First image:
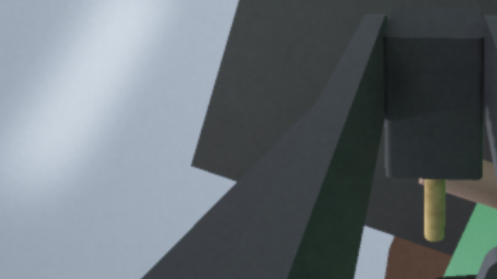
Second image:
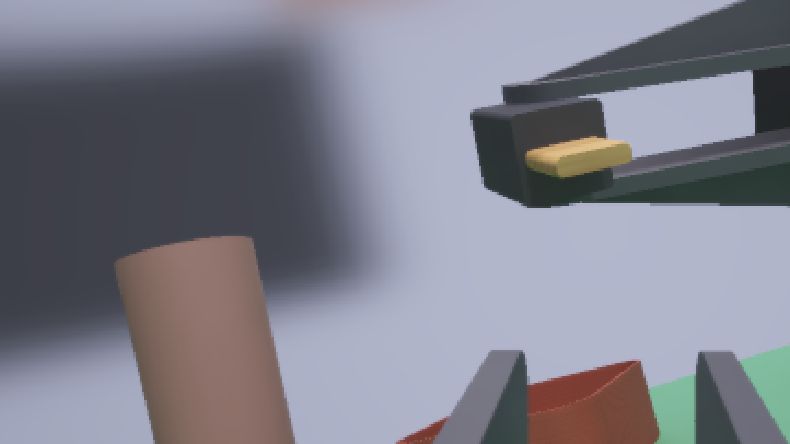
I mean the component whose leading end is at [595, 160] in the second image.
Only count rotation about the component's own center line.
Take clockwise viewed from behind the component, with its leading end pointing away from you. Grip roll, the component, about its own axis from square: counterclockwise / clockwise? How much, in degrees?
Clockwise, 2°
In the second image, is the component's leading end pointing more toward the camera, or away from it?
Toward
